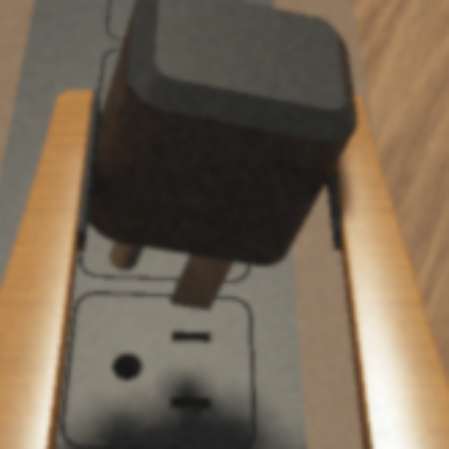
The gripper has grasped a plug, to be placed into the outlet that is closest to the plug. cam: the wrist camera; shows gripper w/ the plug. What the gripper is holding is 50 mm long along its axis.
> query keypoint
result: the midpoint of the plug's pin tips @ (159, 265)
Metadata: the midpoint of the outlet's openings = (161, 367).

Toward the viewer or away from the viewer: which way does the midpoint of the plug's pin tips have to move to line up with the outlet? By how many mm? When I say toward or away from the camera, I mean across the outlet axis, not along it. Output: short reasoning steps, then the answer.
Tip at (159, 265), outlet at (161, 367)
Gap along the axis ≈ 24.9 mm
Pushed straight in, it lands at (154, 350)
Its miss has a component of 17.6 px away from the viewer
Scale that way ≈ 5.16 px/mm
Offset = 17.6 / 5.16 = 3.4 mm
So: 3.4 mm toward
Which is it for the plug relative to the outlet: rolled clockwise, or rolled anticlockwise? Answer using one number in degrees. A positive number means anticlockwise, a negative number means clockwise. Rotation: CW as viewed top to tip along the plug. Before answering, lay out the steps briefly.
Across its tip, its midline runs from (108, 257) to (208, 274)
Matched to the outlet, that would run from (108, 257) to (208, 274)
So it's rolled about 0°
So: 0
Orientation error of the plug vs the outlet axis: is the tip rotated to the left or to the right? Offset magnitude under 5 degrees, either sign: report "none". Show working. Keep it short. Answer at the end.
Tip at (159, 265)
30 mm back along its center line: (209, 144)
If it were straight, that would be at (166, 138)
The difference has a component of 43.7 px to the right
At about 7.13 px/mm, that's 43.7 / 7.13 = 6.1 mm
Its top leans asin(6.1 / 30) = 12° that way, so its tip points to the left
So: Left
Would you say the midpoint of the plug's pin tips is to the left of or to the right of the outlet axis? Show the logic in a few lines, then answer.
Tip at (159, 265), outlet at (161, 367)
Gap along the axis ≈ 24.9 mm
Pushed straight in, it lands at (154, 350)
Its miss has a component of 7.8 px to the left
Scale that way ≈ 5.73 px/mm
Offset = 7.8 / 5.73 = 1.4 mm
So: Left
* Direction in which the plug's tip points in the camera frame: [-0.27, 0.71, 0.65]
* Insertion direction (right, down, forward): [-0.07, 0.74, 0.67]
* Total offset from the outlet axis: 3.7 mm
